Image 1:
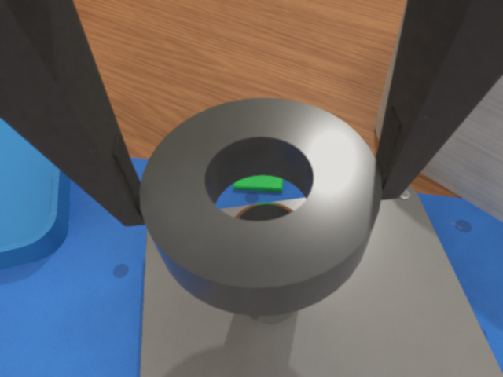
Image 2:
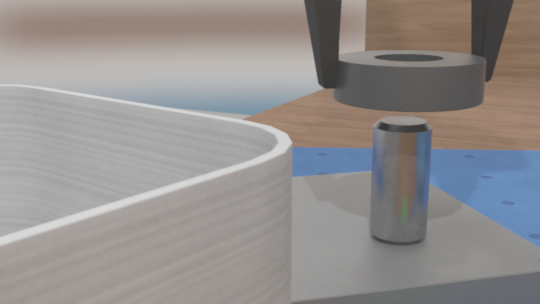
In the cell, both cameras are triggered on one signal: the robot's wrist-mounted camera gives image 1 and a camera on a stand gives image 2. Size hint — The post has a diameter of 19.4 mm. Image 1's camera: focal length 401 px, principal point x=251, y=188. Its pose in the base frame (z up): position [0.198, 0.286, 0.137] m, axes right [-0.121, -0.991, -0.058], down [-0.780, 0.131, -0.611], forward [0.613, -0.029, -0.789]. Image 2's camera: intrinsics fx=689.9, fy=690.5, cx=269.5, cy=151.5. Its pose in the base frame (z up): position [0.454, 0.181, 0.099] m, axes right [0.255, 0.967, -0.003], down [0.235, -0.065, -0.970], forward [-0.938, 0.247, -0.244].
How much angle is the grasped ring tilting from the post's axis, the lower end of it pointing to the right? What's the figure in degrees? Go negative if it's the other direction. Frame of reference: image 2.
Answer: 0
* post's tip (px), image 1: x=266, y=229
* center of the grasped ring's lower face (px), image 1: x=261, y=212
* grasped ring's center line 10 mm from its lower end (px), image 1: x=259, y=185
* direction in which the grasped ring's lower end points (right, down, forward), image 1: [0.06, 0.61, 0.79]
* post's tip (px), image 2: x=402, y=120
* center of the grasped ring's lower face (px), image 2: x=406, y=98
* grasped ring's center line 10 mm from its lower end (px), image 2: x=408, y=68
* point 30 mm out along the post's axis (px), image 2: x=407, y=28
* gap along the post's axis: 7 mm
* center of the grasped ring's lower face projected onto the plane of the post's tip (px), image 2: x=405, y=120
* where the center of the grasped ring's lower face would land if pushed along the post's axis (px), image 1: x=262, y=229
